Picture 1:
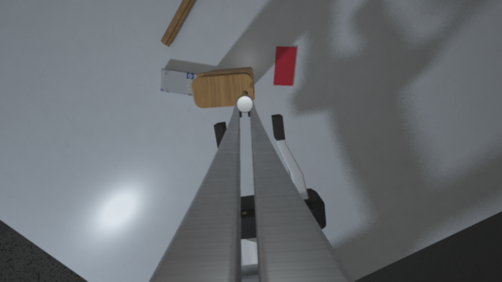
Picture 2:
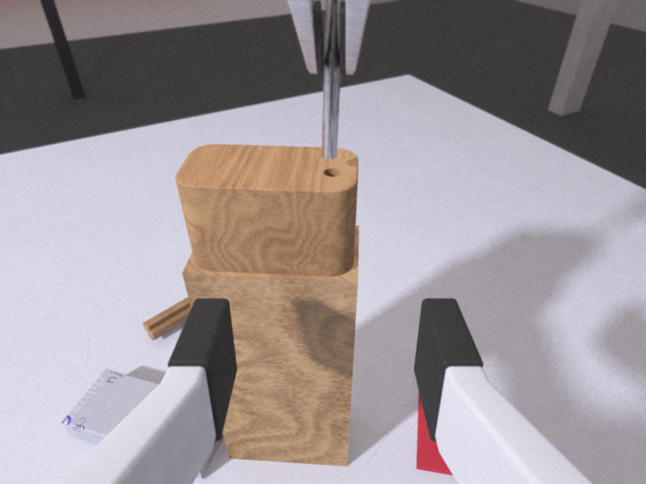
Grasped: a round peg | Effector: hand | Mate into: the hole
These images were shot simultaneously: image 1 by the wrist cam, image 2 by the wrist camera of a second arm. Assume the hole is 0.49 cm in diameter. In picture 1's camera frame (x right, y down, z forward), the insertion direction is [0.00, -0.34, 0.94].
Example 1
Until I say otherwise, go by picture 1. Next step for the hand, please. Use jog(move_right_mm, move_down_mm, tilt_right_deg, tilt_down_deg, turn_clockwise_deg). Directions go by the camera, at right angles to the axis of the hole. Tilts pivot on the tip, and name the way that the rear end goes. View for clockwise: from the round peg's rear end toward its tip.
jog(0.8, -0.1, -1, 3, 0)
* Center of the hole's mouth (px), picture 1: [245, 93]
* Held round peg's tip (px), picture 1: [244, 94]
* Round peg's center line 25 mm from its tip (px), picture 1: [244, 97]
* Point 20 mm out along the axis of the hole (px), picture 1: [244, 97]
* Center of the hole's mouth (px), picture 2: [331, 172]
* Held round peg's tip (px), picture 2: [329, 155]
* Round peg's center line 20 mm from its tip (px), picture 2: [331, 83]
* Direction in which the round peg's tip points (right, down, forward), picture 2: [-0.03, 0.81, 0.58]
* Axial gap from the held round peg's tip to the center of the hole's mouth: 5.4 mm
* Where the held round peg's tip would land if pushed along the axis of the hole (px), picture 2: [329, 172]
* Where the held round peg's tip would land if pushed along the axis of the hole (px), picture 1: [244, 93]
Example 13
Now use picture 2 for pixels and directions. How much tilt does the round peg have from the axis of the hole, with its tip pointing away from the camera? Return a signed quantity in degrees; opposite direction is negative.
-3
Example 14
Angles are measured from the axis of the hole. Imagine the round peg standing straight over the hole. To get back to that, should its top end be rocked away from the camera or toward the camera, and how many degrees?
Toward the camera, 3 degrees.
